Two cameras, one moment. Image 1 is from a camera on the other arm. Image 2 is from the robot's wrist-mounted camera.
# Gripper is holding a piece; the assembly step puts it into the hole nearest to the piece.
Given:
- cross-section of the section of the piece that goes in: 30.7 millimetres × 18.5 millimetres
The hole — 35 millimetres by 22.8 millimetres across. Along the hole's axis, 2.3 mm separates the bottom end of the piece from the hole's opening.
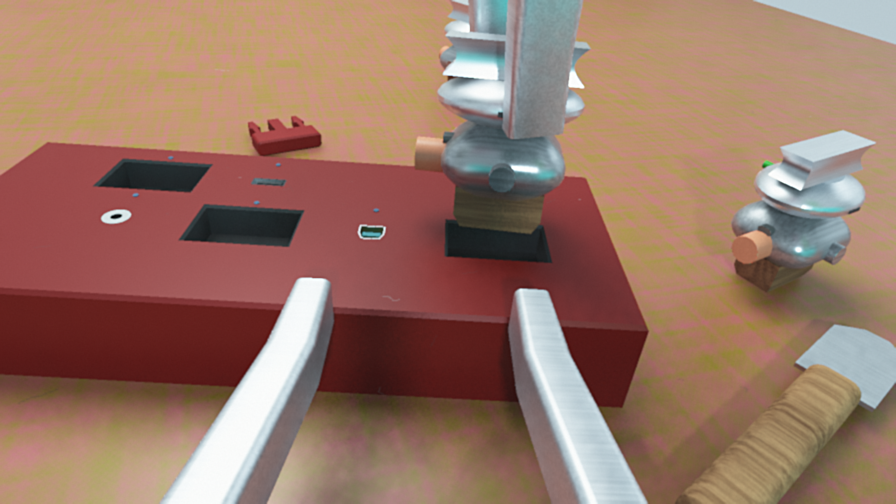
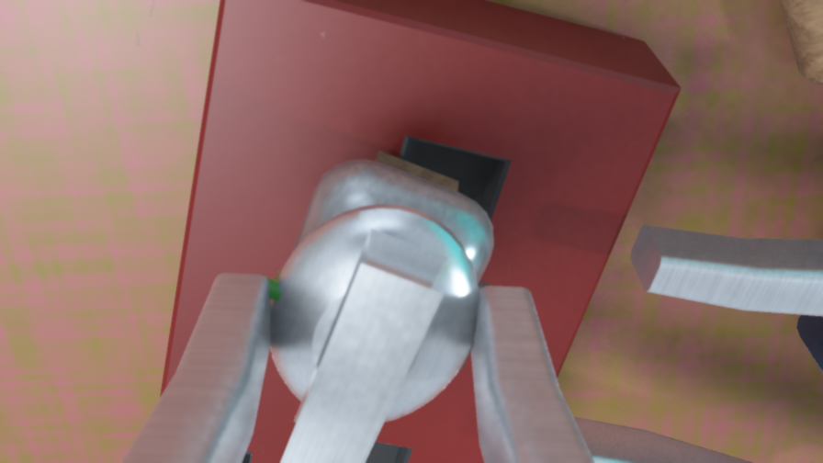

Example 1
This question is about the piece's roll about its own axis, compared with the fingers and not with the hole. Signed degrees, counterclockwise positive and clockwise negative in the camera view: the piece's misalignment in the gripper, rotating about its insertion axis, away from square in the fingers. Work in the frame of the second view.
-17°
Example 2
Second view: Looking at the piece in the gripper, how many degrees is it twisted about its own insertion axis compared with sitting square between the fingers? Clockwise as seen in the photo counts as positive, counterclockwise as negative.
17°
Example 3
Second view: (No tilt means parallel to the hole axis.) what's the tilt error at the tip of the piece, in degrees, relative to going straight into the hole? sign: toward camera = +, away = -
-2°
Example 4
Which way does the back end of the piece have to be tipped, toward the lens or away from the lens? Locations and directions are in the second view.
Away from the lens
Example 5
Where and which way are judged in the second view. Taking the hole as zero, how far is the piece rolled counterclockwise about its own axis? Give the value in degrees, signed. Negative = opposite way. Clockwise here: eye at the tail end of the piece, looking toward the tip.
-6
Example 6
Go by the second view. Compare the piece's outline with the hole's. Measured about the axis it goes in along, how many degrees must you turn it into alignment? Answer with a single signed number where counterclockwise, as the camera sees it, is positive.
+6 degrees
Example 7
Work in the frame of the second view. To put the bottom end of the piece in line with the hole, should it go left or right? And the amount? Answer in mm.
right, 9.2 mm
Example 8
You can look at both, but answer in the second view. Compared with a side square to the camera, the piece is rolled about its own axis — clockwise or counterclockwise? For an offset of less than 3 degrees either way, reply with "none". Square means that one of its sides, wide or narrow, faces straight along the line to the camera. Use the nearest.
clockwise
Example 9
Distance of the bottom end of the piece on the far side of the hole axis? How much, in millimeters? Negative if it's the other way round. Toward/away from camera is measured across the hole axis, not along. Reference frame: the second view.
-2.7
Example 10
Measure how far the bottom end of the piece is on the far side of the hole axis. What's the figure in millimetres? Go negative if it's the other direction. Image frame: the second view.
-2.7
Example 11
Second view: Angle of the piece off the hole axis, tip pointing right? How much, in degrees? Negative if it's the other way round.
+6
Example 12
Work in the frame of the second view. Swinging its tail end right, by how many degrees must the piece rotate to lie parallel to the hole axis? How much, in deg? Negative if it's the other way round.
+6
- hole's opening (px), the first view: (496, 240)
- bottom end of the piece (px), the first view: (495, 220)
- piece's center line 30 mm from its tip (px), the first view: (505, 142)
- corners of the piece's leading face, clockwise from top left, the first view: (463, 208), (529, 216), (530, 233), (459, 225)
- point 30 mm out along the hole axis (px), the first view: (506, 163)
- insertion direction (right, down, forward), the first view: [-0.07, 0.83, 0.56]
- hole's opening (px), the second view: (437, 218)
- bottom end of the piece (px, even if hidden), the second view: (397, 213)
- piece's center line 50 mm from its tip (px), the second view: (367, 337)
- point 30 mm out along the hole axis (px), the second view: (442, 288)
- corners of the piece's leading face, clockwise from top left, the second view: (384, 154), (449, 179), (409, 269), (348, 246)
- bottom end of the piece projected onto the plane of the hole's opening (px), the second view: (397, 209)
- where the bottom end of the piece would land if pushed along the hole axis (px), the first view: (495, 226)
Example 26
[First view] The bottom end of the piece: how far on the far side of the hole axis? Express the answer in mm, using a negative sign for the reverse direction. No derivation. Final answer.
+9.5
